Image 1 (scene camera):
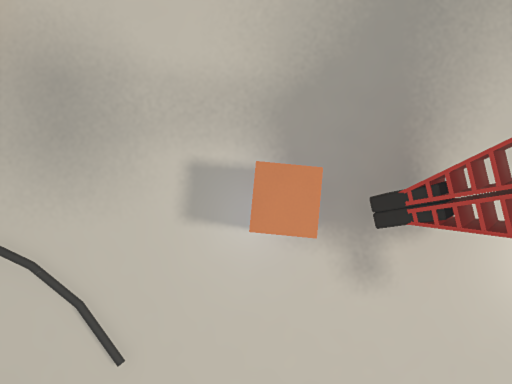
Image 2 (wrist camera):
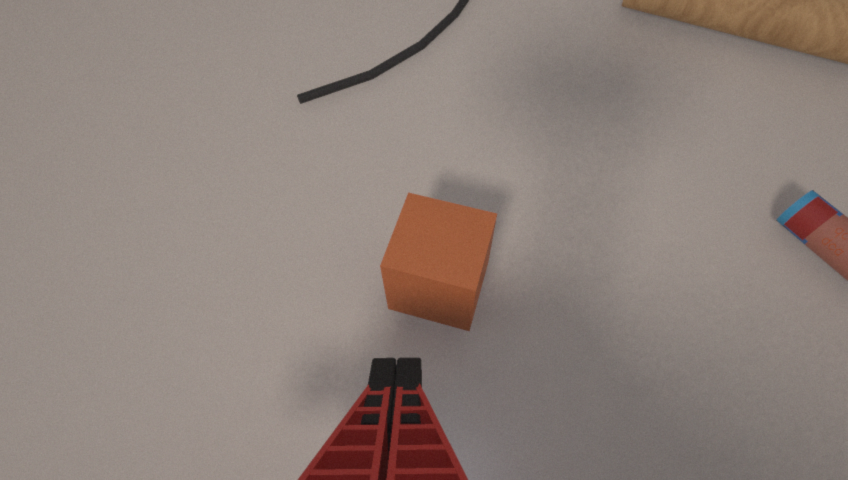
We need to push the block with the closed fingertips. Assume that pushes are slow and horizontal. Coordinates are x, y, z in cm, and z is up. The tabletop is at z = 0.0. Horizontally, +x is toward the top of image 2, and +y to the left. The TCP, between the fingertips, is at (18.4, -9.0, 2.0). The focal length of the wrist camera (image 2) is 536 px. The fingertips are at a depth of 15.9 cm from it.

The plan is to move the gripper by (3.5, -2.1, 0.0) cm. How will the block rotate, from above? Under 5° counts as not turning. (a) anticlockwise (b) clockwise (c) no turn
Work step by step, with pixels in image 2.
The push goes from (397, 387) to (464, 280).
In image 2, it goes mostly up.
The center of mass is at (439, 263).
The push's line passes right of the center of mass.
Pushing up, right of the center of mass, turns it counterclockwise.
Answer: a

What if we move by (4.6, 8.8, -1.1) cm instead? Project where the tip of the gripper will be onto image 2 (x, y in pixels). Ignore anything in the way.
(157, 269)

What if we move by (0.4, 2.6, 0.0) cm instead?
(312, 373)
